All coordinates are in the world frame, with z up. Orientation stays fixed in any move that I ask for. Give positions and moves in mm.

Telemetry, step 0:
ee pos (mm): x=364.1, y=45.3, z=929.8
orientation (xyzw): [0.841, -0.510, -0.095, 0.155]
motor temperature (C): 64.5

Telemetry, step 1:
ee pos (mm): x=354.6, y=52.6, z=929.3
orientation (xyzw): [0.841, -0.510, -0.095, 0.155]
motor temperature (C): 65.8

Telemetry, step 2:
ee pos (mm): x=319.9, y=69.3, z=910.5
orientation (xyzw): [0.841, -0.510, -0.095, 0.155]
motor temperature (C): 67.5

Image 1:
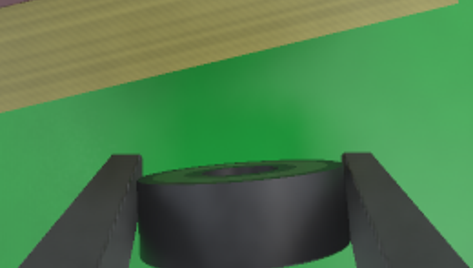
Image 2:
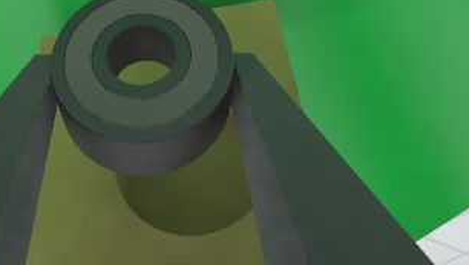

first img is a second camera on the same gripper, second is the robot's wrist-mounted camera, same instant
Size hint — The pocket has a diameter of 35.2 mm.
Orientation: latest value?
[0.841, -0.510, -0.095, 0.155]
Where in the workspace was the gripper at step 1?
x=354.6, y=52.6, z=929.3
